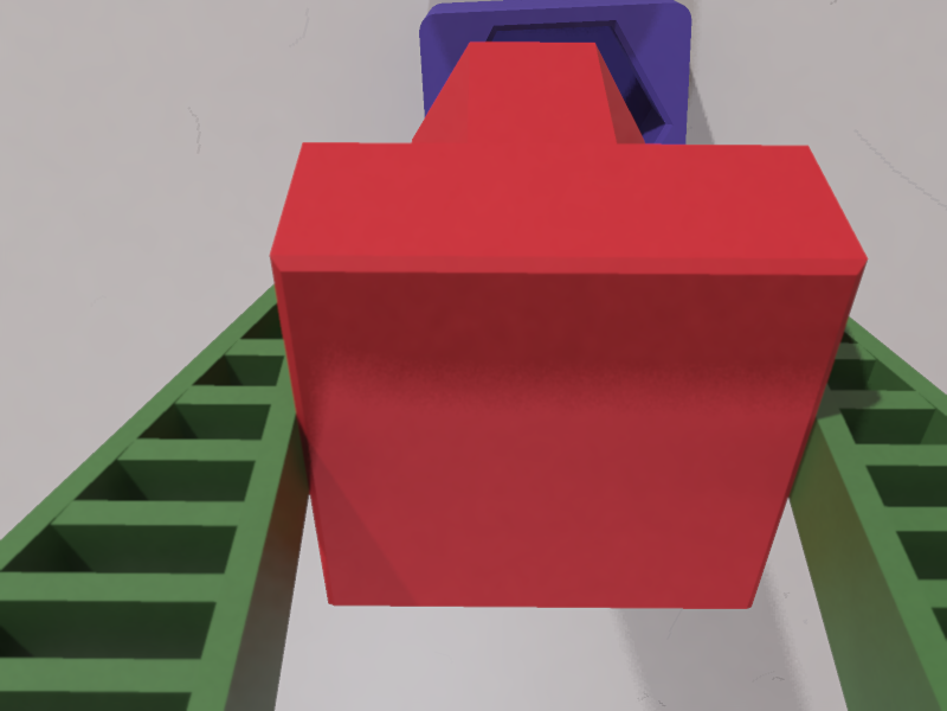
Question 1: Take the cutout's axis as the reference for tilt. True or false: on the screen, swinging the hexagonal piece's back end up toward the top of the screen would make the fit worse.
False

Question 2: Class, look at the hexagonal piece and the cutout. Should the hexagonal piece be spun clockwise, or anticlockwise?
anticlockwise

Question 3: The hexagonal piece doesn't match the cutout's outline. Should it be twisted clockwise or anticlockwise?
anticlockwise

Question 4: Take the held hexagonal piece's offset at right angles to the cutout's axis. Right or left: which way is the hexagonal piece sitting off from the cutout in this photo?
left

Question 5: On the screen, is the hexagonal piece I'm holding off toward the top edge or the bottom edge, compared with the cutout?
top

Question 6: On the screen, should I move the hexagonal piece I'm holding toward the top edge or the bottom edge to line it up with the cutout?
bottom
